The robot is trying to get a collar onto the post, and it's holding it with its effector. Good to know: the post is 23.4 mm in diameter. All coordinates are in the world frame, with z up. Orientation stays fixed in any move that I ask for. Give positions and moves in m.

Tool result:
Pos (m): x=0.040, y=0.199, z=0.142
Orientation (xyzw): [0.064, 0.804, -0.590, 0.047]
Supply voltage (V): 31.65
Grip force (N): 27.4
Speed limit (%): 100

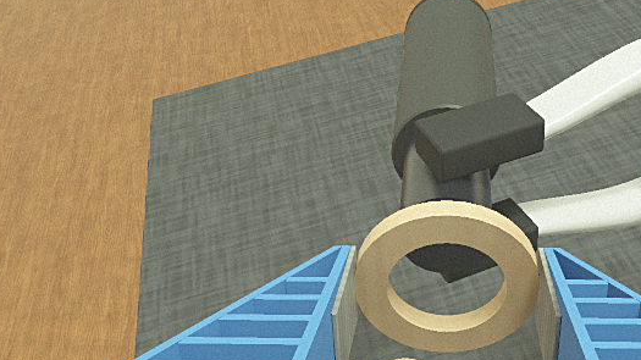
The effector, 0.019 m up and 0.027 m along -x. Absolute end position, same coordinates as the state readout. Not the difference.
x=0.013, y=0.199, z=0.161
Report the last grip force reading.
27.4 N
